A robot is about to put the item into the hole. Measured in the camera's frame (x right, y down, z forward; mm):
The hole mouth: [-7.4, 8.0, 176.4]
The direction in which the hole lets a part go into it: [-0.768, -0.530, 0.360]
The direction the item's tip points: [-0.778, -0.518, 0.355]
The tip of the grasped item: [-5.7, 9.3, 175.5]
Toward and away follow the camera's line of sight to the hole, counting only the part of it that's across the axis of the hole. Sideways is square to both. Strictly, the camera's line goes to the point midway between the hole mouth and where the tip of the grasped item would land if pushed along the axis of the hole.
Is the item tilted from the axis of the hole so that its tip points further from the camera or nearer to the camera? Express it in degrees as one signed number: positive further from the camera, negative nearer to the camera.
0

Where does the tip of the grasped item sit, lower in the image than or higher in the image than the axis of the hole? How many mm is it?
0.1 mm lower

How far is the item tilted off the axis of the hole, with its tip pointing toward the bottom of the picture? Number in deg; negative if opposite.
1
